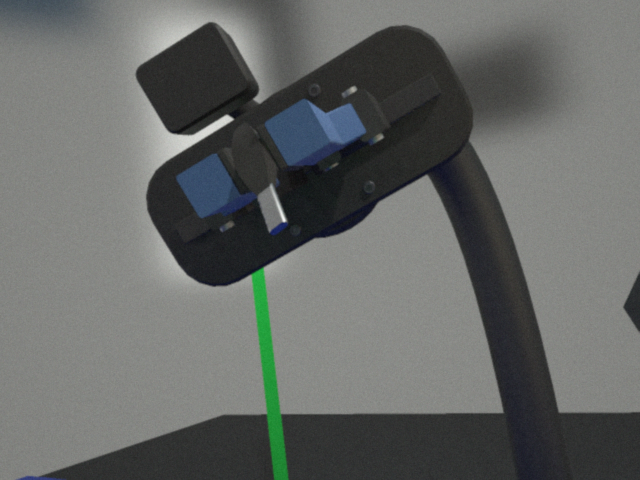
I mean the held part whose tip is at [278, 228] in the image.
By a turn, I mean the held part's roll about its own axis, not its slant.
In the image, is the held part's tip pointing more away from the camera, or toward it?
Toward
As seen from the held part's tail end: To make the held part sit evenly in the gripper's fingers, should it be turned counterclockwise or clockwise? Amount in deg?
Counterclockwise, 10°
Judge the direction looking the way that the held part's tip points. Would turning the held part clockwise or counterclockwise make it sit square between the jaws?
Counterclockwise
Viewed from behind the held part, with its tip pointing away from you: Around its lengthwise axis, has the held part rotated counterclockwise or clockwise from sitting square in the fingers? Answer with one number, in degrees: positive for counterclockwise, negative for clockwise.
-10
